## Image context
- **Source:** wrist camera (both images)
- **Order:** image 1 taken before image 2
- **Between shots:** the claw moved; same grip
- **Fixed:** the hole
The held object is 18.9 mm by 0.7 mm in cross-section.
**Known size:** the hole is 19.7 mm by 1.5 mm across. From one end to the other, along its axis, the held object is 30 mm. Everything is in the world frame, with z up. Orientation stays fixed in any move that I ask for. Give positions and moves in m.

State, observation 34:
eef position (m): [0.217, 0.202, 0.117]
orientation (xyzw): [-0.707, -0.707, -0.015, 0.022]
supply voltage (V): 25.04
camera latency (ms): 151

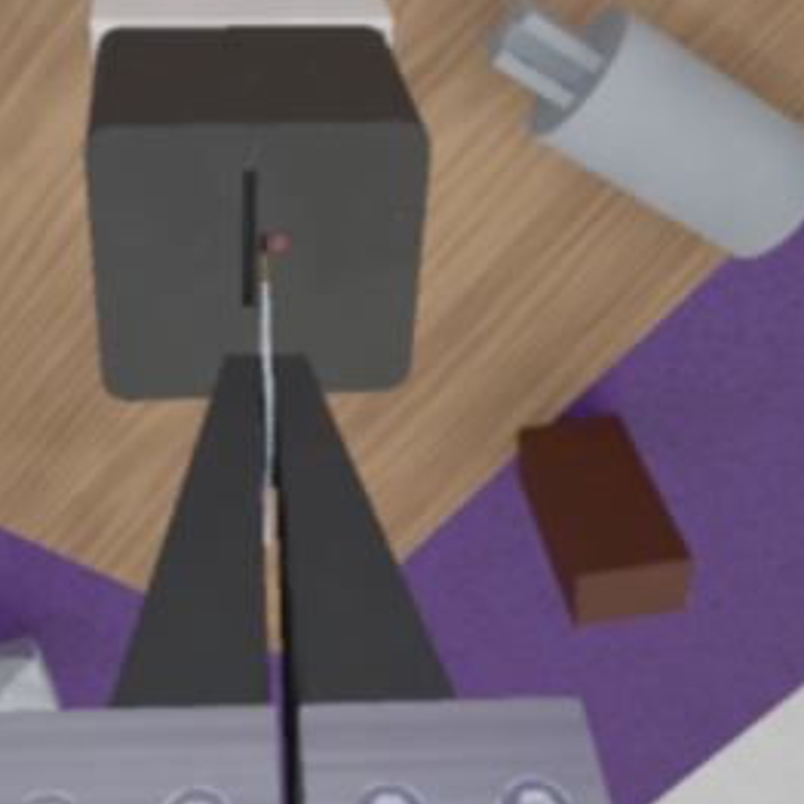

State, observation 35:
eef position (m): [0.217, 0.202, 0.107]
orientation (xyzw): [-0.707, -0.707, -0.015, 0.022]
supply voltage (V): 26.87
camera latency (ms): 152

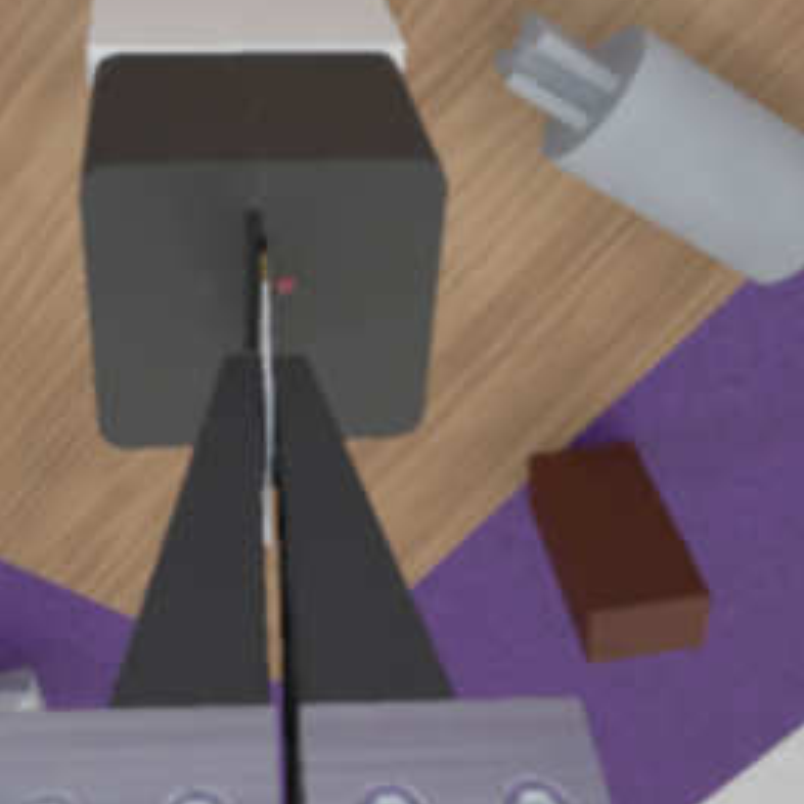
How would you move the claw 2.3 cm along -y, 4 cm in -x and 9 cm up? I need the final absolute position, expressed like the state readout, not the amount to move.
[0.177, 0.179, 0.197]

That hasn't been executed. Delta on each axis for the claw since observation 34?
[0.000, 0.000, -0.010]

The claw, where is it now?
[0.217, 0.202, 0.107]
